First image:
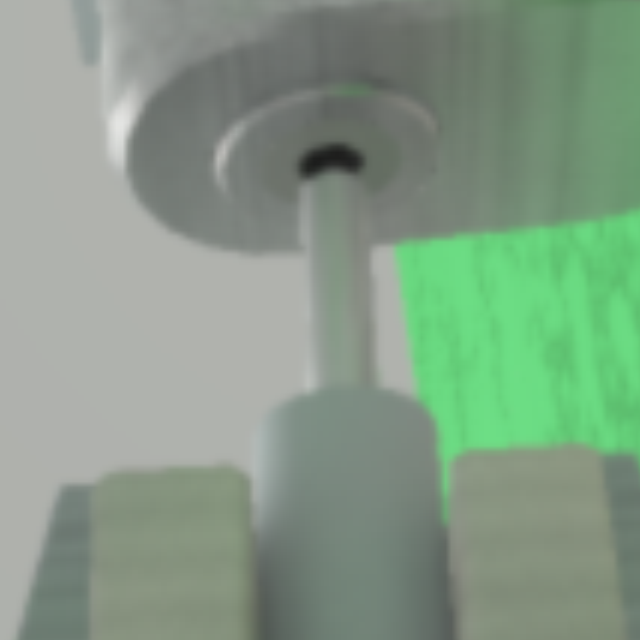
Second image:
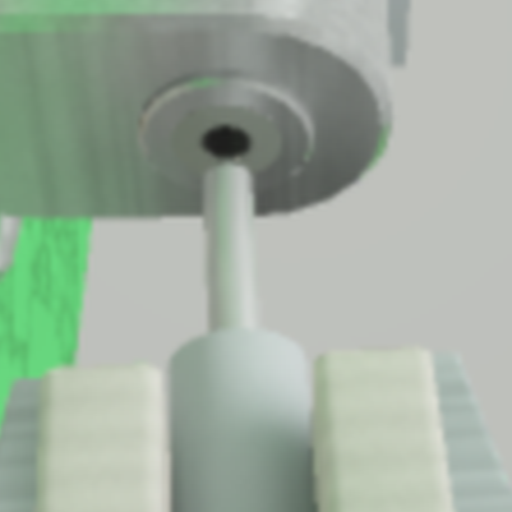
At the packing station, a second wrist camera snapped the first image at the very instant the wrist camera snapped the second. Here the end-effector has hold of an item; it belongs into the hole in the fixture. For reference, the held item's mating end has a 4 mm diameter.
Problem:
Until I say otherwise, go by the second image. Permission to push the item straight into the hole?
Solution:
No. Swing the item's rear end 4° left and 2° toward the camera, pivoting on its tip. Shift the item 1 mm toward the camera. Then guide it straight in.
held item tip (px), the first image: [333, 185]
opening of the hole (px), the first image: [330, 164]
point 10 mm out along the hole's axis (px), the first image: [349, 297]
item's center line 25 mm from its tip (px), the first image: [352, 548]
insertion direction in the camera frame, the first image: [-0.14, -0.76, 0.63]
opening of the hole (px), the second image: [226, 142]
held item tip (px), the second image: [226, 174]
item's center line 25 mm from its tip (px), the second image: [241, 451]
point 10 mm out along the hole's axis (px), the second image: [222, 238]
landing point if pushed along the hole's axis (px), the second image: [227, 151]
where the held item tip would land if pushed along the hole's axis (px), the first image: [329, 153]
